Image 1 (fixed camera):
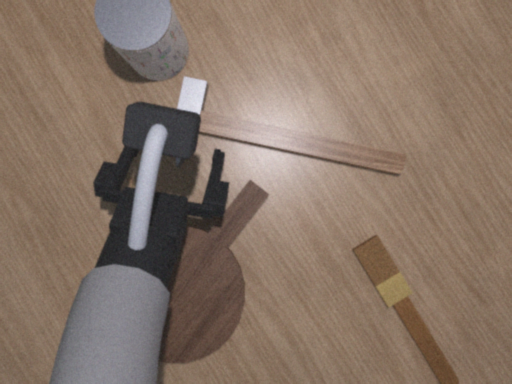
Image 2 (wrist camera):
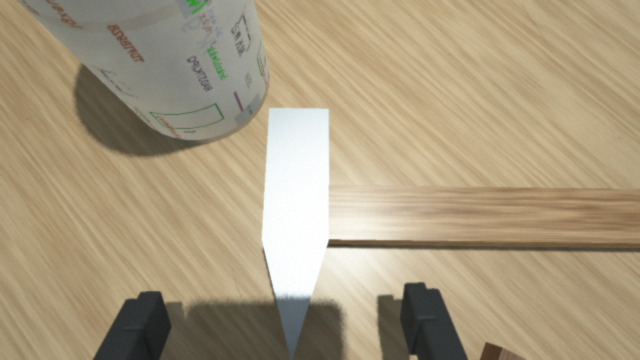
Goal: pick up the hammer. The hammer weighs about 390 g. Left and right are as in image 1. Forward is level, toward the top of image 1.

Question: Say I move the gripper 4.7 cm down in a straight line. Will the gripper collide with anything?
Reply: Yes.
